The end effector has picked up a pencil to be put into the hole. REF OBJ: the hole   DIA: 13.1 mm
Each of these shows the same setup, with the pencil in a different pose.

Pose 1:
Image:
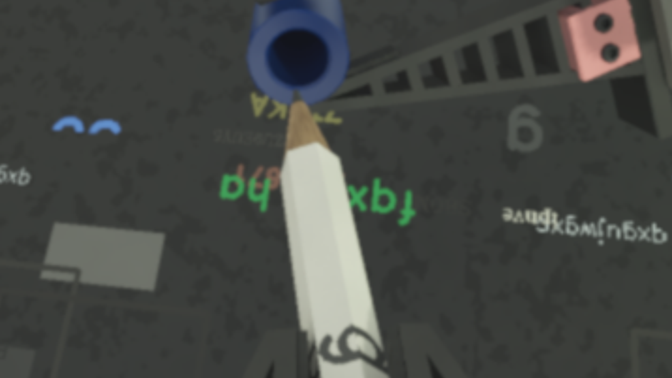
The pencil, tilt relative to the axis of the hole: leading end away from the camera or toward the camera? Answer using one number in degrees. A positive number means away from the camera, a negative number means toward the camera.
-11.6
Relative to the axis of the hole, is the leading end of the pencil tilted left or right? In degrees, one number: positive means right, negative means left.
-6.0

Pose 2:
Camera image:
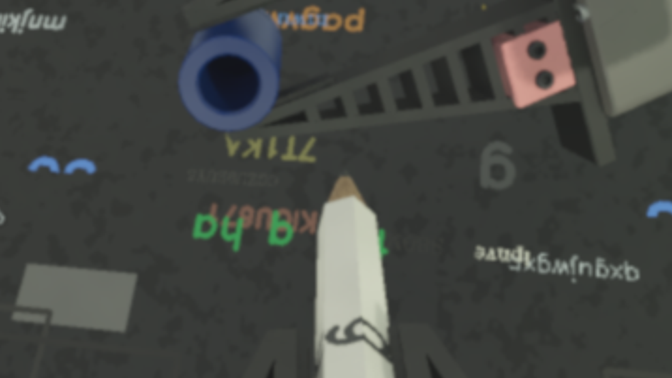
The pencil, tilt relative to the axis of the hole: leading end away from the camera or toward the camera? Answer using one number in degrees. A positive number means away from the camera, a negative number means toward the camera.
2.2
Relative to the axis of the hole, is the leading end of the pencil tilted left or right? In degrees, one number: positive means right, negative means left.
1.8

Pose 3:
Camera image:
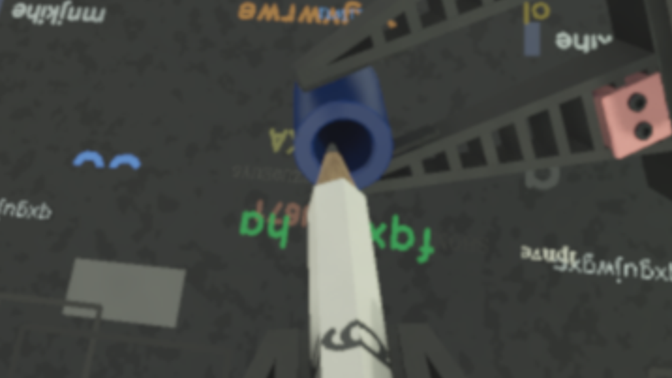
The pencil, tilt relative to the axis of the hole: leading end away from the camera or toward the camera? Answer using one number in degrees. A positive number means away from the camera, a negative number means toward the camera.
0.0
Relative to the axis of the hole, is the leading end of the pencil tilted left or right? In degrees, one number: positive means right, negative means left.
0.0

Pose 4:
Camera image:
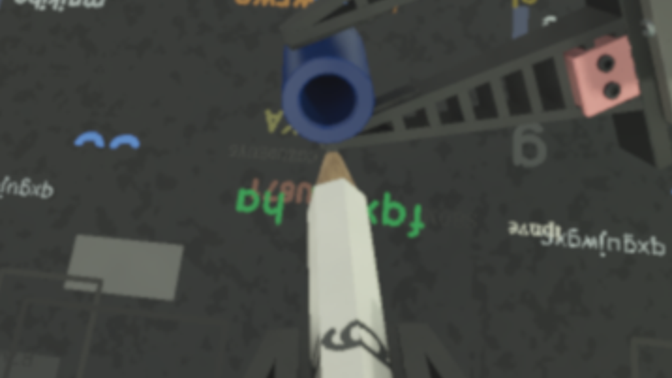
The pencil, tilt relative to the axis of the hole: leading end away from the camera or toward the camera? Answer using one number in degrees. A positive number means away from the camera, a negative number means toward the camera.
0.0
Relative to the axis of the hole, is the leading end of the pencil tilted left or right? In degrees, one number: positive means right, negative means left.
0.0

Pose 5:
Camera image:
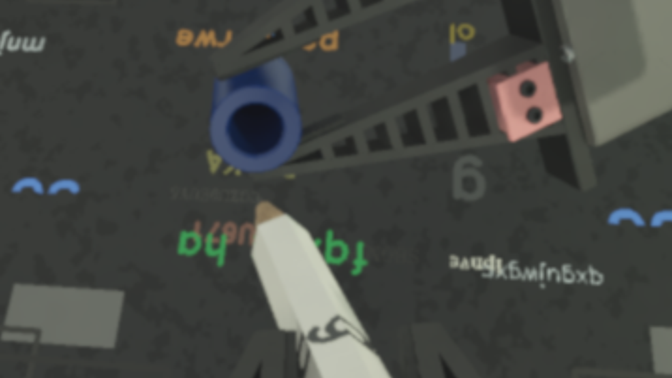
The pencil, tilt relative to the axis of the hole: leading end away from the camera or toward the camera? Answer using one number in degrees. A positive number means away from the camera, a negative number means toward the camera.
6.9
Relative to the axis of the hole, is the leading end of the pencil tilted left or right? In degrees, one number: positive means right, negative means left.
-8.0

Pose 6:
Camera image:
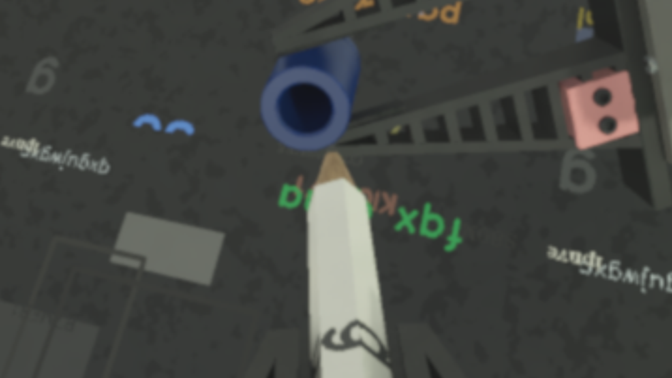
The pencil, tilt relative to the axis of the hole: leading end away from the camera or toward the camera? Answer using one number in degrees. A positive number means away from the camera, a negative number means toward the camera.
2.3
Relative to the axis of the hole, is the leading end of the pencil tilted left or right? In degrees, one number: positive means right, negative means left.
-8.0
